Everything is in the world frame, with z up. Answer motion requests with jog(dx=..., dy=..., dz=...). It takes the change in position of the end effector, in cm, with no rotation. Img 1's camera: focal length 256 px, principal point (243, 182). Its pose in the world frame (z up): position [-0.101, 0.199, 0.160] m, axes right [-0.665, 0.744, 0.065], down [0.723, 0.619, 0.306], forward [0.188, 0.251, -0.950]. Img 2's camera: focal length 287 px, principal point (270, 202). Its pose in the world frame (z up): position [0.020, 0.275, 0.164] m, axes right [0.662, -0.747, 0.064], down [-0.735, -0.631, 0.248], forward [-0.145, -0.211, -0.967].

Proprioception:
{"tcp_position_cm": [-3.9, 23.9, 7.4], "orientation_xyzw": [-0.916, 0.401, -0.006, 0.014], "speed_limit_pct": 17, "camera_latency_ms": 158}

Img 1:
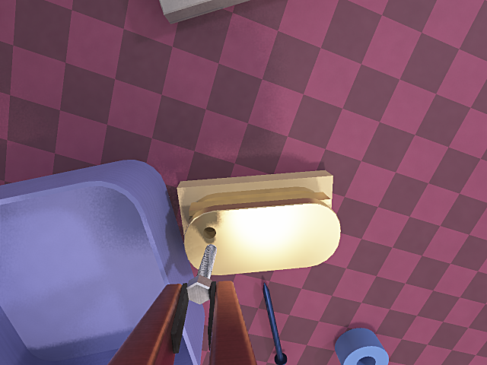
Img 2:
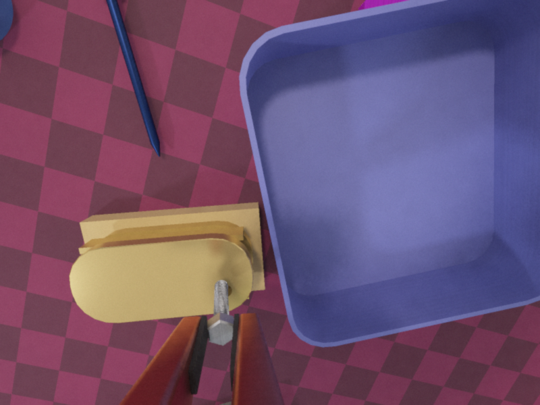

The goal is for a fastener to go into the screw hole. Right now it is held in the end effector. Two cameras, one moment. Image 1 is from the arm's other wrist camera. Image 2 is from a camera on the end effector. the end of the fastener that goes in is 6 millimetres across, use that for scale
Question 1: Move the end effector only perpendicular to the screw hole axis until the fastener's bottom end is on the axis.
jog(dx=-0.4, dy=-0.5, dz=0.0)

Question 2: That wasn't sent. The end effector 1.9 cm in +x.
jog(dx=1.9, dy=0.0, dz=0.0)
